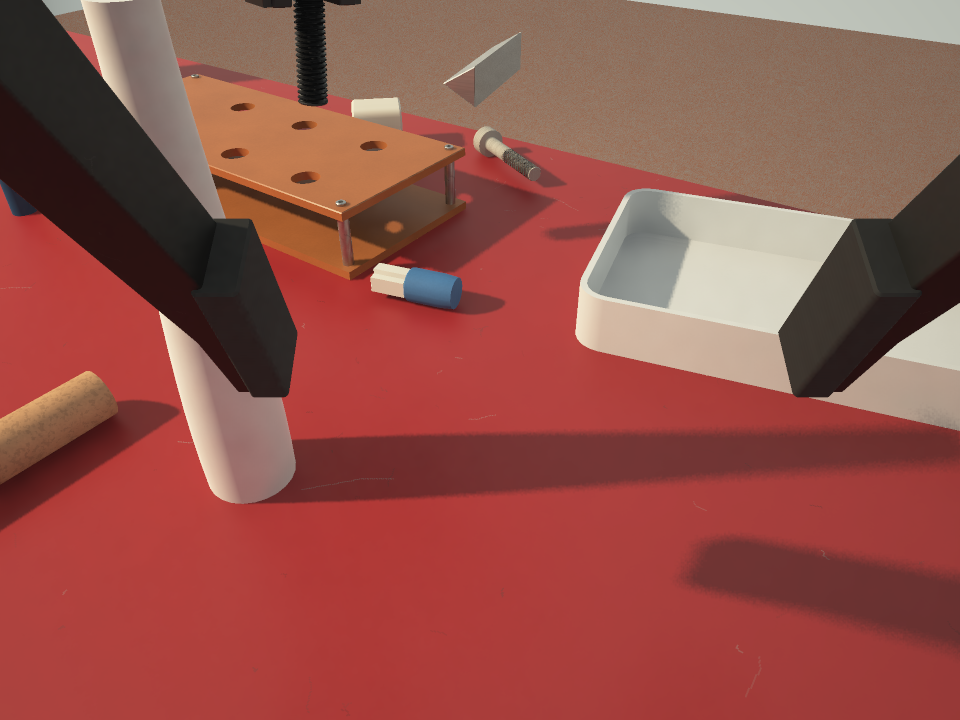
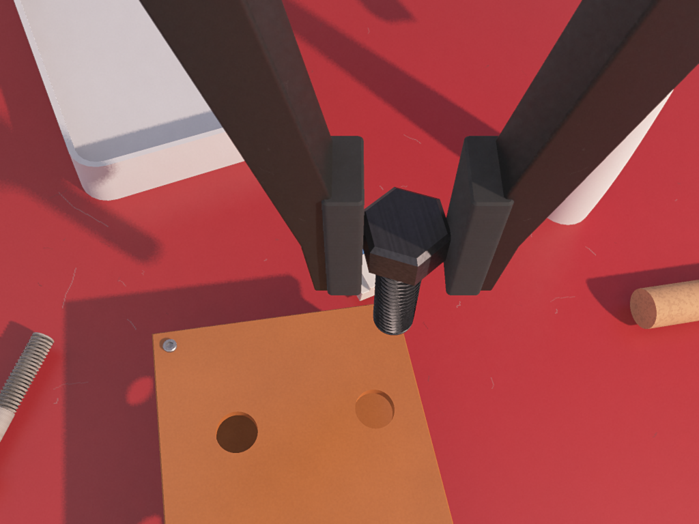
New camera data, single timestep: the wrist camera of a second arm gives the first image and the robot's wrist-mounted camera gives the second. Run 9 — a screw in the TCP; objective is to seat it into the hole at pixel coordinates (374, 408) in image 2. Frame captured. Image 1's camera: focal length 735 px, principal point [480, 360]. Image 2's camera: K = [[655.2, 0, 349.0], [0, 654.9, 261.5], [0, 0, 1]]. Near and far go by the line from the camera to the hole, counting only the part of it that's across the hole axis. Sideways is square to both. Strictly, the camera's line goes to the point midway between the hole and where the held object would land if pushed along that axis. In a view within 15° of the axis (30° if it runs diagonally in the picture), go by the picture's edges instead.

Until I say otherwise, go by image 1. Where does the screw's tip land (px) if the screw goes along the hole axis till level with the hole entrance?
[325, 188]
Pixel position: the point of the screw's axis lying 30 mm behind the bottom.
[309, 20]
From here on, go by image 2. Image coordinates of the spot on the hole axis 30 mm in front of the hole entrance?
[390, 377]
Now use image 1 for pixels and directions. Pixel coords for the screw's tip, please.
[313, 102]
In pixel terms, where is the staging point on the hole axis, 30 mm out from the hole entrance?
[294, 109]
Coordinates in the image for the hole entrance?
[305, 177]
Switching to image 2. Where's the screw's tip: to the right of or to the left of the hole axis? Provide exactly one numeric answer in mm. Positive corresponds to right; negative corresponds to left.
-6.4
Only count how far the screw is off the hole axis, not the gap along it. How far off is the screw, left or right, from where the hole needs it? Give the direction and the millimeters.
6.4 mm left
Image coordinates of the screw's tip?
[393, 317]
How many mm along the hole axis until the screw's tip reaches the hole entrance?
36.6 mm
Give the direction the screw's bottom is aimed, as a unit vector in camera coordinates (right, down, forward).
[0.00, 0.50, 0.87]
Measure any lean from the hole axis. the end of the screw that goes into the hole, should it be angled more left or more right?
left
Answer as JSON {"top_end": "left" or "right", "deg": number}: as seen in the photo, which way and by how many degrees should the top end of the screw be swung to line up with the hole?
{"top_end": "right", "deg": 6}
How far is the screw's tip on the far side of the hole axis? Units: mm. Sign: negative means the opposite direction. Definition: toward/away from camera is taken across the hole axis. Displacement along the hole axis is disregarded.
14.2
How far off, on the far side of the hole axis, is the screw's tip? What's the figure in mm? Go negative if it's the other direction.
14.2
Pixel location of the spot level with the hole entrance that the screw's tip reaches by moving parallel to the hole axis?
[374, 363]
